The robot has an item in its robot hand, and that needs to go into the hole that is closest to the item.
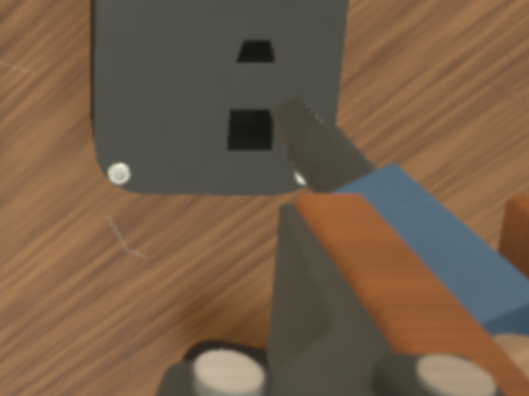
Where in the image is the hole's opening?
x=256, y=51
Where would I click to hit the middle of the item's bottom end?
x=288, y=113
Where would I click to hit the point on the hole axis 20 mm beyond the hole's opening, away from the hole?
x=284, y=79
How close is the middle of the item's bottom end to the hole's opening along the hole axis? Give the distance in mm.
28 mm
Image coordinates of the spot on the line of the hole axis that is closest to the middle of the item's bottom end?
x=297, y=91
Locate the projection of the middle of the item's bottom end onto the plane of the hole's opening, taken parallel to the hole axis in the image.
x=249, y=70
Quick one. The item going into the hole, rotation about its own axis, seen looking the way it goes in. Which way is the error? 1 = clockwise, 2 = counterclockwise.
2
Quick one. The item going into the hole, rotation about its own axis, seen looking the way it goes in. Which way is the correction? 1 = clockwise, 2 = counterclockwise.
1
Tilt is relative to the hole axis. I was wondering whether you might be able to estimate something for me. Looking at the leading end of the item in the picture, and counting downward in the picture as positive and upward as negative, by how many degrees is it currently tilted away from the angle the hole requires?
-3°
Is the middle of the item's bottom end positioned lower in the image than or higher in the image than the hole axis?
lower
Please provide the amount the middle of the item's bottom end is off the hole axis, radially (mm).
4 mm
